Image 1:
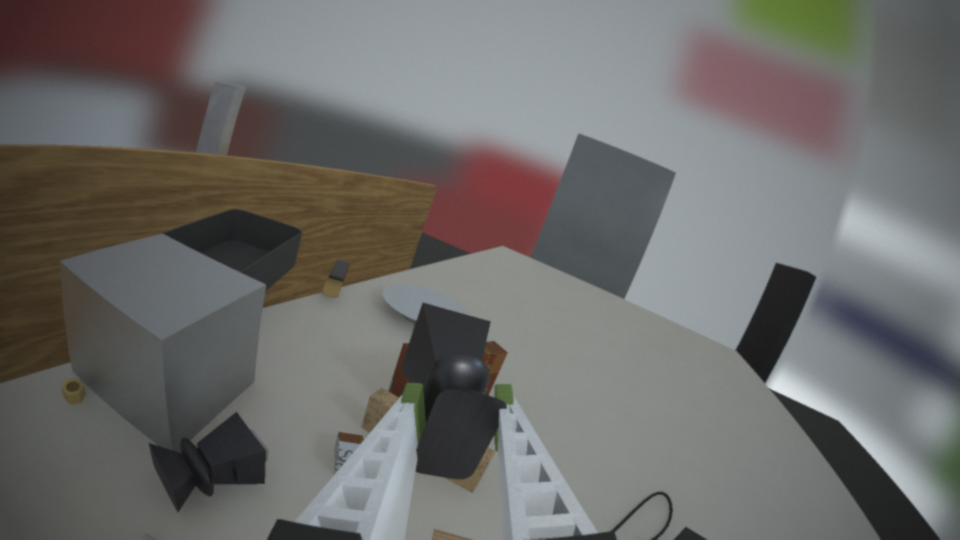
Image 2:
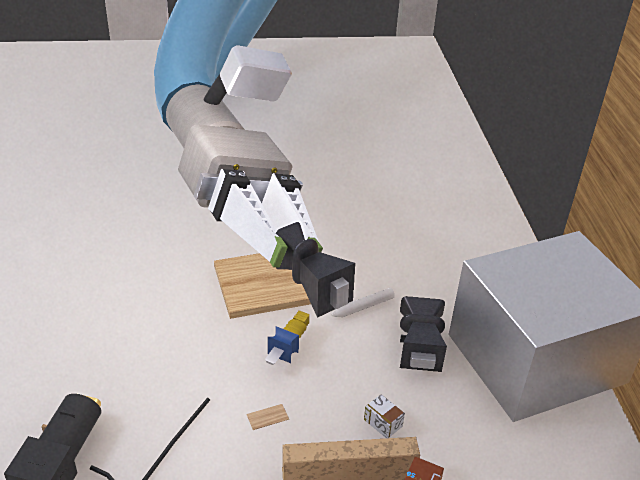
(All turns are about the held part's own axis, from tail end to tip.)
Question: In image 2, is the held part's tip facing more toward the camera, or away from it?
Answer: toward
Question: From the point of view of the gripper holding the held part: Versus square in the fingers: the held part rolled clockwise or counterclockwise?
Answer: clockwise
